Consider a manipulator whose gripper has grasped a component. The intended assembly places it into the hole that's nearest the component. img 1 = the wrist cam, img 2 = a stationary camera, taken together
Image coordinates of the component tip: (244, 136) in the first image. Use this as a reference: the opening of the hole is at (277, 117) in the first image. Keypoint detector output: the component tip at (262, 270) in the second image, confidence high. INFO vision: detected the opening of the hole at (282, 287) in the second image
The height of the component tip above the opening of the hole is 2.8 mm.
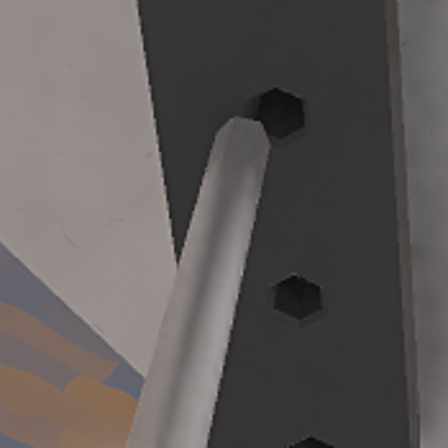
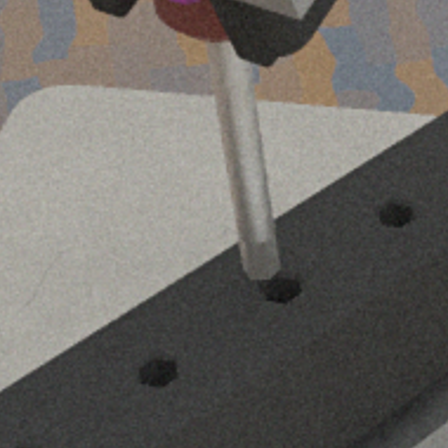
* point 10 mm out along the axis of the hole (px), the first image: (268, 160)
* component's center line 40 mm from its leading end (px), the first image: (187, 361)
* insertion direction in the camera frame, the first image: [0.11, -0.41, 0.91]
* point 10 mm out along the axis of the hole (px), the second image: (276, 248)
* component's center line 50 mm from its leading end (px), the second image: (228, 55)
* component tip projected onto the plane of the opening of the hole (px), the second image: (263, 280)
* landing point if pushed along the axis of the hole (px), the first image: (246, 125)

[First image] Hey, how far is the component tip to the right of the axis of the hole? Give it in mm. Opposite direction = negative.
-3.7

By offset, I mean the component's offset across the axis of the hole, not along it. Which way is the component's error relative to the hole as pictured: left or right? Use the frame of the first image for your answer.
Left

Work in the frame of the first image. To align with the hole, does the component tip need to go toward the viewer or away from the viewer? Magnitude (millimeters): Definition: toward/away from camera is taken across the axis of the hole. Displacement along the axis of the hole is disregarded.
toward, 2.3 mm

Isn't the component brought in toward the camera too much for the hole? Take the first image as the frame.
No

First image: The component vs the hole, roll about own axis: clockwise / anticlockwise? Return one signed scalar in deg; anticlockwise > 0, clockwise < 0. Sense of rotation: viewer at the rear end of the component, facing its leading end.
14.3

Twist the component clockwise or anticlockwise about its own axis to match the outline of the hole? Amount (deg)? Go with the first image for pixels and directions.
clockwise, 14.3 degrees

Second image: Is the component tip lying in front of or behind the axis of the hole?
behind
